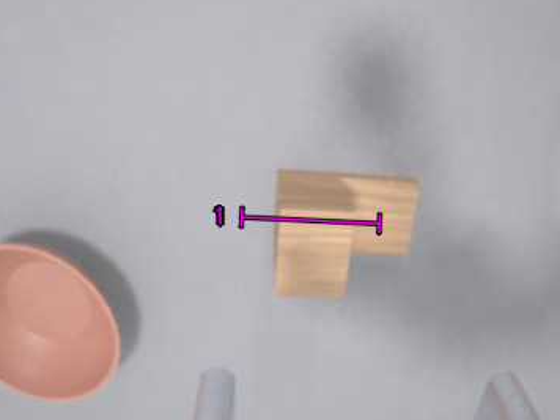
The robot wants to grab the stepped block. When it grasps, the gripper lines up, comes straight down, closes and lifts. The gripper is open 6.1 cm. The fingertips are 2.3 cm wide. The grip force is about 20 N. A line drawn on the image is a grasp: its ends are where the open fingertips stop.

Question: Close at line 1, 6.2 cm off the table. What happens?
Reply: The fingers miss it, and close on air.
